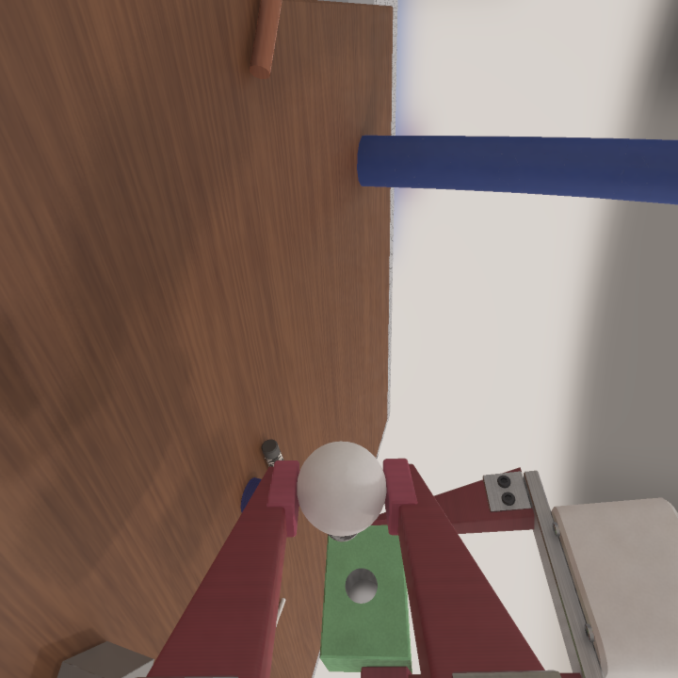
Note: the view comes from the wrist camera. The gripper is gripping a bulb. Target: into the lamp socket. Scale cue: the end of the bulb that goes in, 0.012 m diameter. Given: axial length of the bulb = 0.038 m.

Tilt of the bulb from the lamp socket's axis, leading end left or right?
left
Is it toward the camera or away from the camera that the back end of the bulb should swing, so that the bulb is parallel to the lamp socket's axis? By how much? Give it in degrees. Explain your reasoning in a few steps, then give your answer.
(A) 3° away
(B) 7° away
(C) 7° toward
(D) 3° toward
If it were straight, the bulb would be seen about 26° from end-on
It's seen about 19° from end-on
Its back end leans 26 - 19 = 7° toward the camera, so its leading end points away from the camera
Answer: B
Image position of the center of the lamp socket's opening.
(361, 585)
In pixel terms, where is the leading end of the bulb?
(342, 522)
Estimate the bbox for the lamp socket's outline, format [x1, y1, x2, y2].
[345, 568, 377, 603]
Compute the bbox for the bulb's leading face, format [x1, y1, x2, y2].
[323, 504, 360, 542]
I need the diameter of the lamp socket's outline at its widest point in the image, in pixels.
35
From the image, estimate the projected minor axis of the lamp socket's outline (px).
32
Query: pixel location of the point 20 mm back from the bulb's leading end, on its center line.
(341, 496)
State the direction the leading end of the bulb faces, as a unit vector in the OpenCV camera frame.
[0.02, 0.67, 0.75]
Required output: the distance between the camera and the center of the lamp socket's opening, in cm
19.5 cm
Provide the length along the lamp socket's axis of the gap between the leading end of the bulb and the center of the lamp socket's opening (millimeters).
51.5
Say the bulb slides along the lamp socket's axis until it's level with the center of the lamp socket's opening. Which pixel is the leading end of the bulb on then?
(360, 583)
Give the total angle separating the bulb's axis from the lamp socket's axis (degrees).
10
